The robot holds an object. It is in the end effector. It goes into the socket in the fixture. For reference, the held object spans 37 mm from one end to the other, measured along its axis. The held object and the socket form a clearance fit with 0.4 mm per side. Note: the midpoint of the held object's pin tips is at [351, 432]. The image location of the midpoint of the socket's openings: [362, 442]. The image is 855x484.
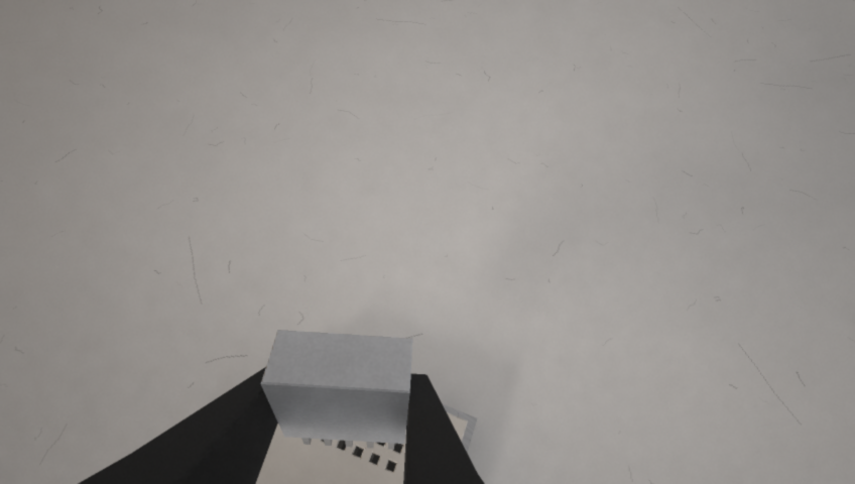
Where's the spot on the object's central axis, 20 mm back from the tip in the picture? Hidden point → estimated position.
[346, 398]

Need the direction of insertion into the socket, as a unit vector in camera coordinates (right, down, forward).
[-0.05, 0.49, 0.87]

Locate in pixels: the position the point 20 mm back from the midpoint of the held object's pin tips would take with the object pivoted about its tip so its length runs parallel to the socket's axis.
[342, 423]

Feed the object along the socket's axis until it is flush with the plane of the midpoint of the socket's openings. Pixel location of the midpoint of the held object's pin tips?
[357, 440]

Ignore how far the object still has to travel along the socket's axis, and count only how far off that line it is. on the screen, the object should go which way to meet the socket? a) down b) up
a

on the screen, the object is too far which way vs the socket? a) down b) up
b

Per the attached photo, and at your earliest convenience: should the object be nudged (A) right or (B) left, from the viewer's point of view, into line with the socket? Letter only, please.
A

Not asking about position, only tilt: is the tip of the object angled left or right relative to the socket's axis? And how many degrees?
1° left

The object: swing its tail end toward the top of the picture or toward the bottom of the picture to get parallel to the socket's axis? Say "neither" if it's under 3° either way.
Down

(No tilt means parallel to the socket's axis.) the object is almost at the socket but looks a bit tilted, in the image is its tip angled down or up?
its tip is angled down.

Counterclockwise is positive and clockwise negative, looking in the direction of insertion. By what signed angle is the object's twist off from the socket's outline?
+18°

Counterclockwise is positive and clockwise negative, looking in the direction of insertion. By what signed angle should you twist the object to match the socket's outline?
-18°
